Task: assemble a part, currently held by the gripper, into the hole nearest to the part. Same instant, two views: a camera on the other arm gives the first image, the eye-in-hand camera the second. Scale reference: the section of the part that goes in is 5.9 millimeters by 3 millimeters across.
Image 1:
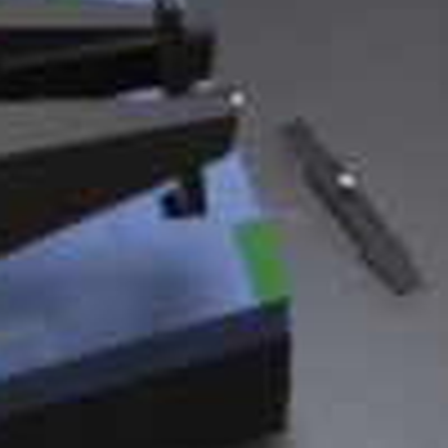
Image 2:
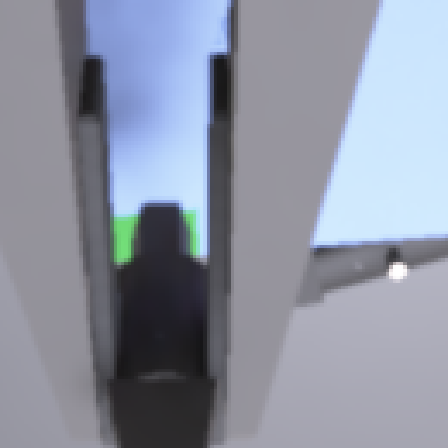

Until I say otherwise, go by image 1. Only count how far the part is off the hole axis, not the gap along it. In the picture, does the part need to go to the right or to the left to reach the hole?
It needs to go to the left.
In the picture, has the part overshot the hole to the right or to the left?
It has overshot to the right.
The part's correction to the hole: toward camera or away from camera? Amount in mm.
Away from camera, 10 mm.
